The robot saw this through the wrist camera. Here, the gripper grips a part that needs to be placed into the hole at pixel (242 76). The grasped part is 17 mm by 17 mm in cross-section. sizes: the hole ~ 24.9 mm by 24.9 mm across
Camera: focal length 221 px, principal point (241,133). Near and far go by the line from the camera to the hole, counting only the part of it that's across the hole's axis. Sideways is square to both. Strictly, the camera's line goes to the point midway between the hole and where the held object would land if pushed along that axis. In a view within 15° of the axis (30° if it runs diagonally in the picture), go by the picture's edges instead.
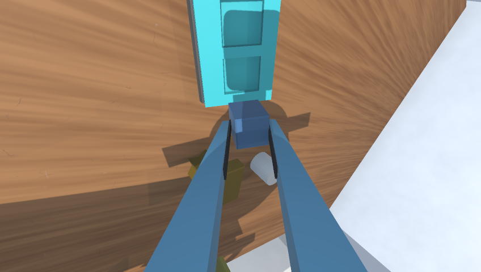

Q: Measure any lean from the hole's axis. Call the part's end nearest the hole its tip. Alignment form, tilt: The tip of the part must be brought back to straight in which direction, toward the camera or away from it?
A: The tip must be brought back 9° toward the camera.
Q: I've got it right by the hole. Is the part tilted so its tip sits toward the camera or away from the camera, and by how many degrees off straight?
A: Tip away from the camera, 9°
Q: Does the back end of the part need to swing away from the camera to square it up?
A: Yes
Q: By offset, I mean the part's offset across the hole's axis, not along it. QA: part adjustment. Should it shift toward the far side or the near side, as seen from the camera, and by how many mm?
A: Near side, 6.1 mm
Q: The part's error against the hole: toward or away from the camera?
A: Away
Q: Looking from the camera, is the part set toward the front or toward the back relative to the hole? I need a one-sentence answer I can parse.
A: It is set toward the back.
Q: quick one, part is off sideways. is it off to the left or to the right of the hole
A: to the left
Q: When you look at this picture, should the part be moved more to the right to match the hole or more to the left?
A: right
